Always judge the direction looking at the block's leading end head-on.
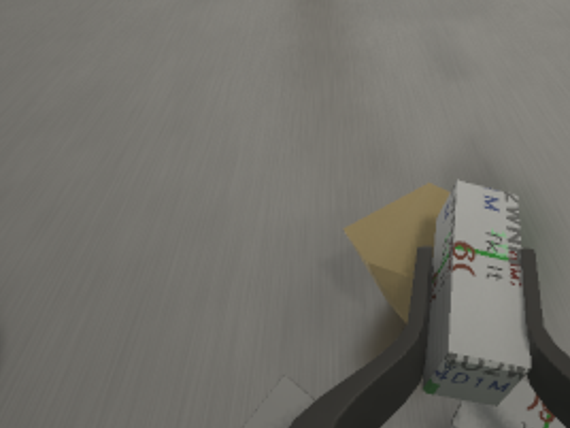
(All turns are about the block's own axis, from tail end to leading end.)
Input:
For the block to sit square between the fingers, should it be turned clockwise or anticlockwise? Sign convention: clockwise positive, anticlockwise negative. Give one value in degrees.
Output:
20.0
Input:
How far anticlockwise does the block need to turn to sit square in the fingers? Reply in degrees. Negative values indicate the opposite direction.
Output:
-20.0
